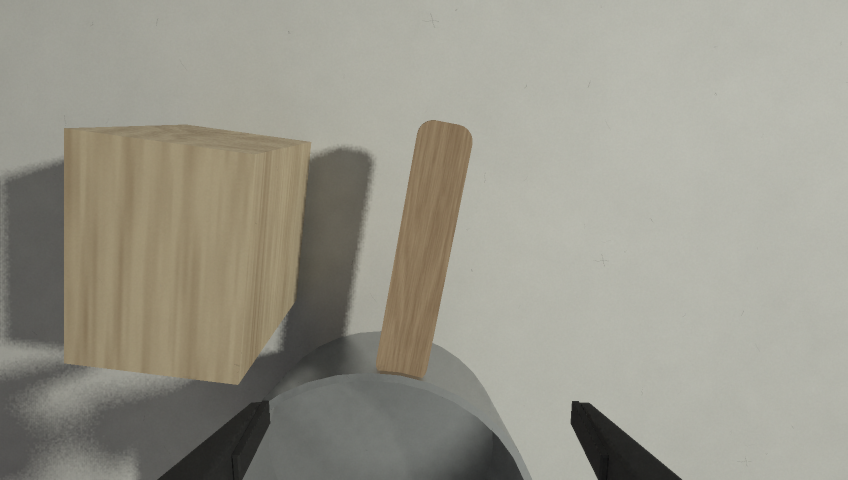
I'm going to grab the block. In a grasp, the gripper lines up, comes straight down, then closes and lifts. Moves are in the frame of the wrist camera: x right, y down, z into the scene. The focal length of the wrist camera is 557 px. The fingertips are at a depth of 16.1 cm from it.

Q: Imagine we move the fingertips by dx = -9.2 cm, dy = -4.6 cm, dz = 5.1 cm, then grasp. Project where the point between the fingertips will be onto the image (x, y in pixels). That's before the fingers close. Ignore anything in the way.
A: (179, 250)

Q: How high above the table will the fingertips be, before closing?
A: 7.8 cm

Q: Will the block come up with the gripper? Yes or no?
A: Yes
